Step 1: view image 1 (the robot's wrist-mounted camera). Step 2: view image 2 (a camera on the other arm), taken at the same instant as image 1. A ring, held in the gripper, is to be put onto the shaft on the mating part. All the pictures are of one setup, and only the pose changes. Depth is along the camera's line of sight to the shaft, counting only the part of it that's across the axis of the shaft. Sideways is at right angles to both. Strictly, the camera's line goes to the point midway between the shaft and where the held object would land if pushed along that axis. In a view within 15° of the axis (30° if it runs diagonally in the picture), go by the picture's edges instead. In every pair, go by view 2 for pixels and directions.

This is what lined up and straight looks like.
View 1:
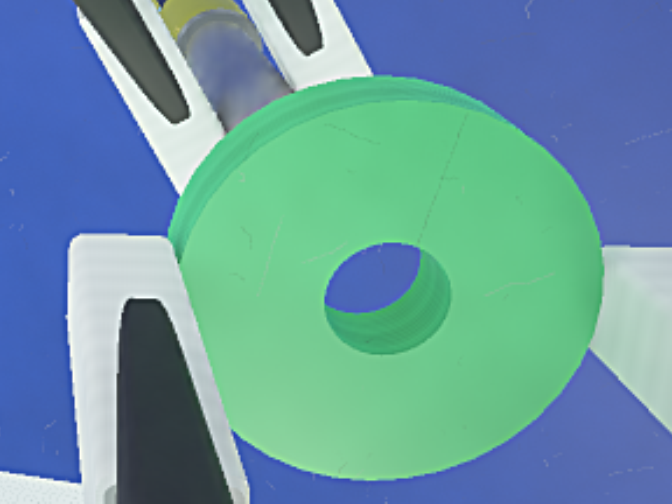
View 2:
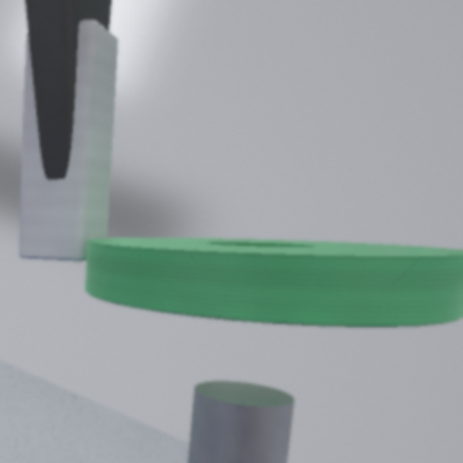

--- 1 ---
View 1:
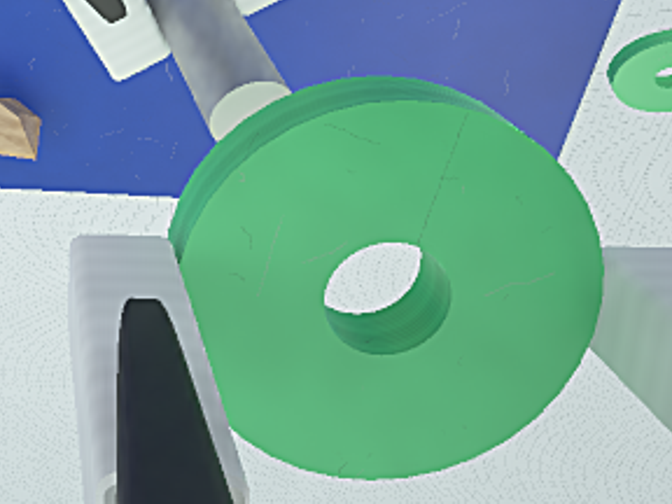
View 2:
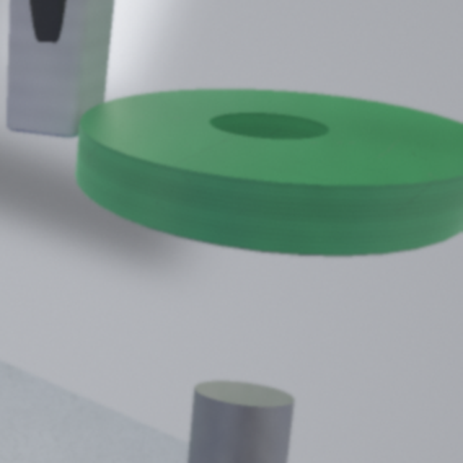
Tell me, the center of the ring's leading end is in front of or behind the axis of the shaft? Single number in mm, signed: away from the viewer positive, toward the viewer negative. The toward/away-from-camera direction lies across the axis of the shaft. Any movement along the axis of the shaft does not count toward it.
-3.6
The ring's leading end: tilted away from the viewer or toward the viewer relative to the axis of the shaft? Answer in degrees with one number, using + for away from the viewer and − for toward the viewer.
20
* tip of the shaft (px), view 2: (242, 392)
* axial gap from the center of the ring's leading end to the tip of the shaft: 28.4 mm

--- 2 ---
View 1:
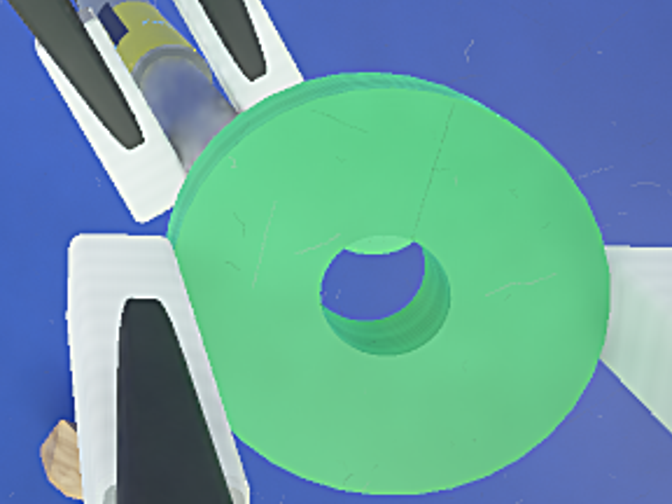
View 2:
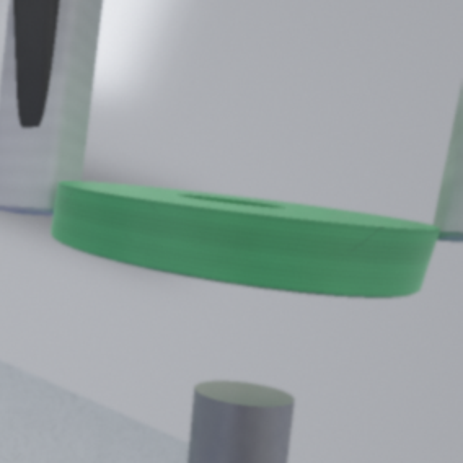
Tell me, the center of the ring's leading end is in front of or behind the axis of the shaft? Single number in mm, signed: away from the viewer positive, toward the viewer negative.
-2.3
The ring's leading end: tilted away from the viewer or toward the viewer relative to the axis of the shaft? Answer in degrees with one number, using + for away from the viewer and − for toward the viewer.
4
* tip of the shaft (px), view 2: (242, 392)
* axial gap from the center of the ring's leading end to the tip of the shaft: 19.0 mm

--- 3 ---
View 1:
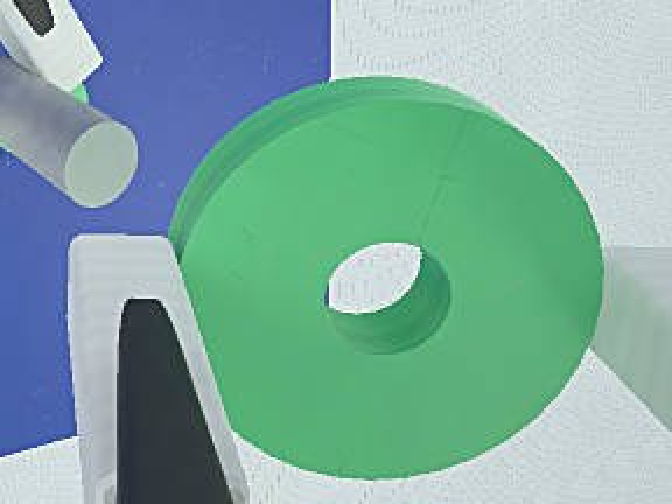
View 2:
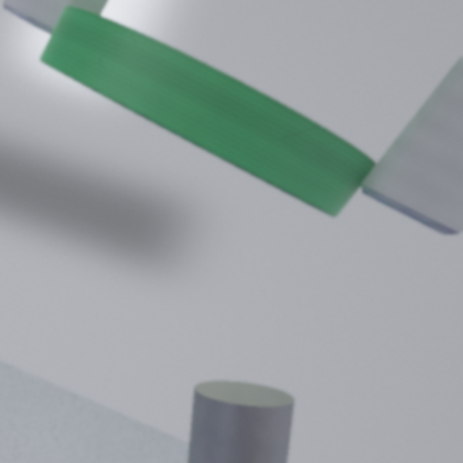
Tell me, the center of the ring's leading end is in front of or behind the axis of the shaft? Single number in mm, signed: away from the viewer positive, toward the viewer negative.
1.5
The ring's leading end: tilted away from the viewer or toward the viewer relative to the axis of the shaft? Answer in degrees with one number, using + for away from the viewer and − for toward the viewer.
5
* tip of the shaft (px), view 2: (242, 392)
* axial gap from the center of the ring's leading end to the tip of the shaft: 35.0 mm

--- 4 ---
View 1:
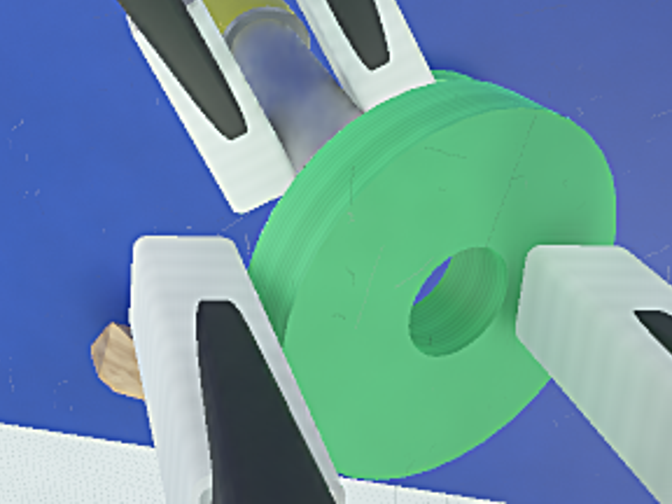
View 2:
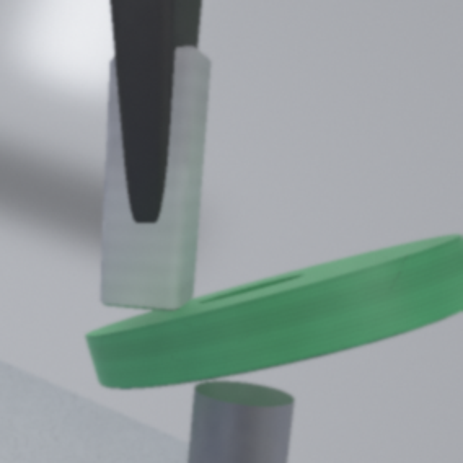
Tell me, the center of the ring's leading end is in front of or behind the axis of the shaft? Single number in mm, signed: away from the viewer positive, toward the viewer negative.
-2.1
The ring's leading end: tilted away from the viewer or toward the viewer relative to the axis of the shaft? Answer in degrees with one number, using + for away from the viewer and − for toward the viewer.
-3
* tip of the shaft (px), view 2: (242, 392)
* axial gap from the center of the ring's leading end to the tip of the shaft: 7.9 mm
